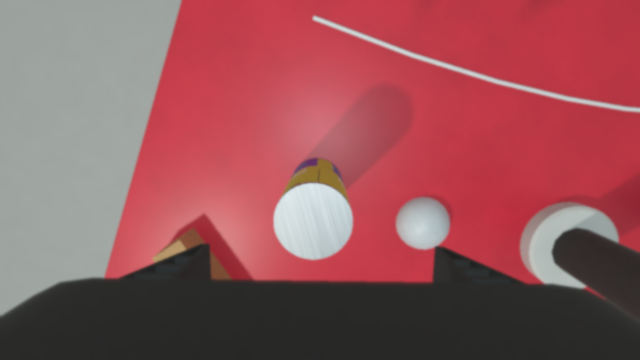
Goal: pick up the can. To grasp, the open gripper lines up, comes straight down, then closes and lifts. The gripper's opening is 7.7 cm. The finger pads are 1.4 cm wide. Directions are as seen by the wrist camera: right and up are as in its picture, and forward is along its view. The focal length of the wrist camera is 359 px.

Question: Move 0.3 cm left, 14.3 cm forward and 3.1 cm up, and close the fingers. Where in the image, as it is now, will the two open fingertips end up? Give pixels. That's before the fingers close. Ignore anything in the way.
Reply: (264, 176) and (368, 177)

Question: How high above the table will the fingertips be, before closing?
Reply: 10.2 cm

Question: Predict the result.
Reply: It slips out as the fingers close.
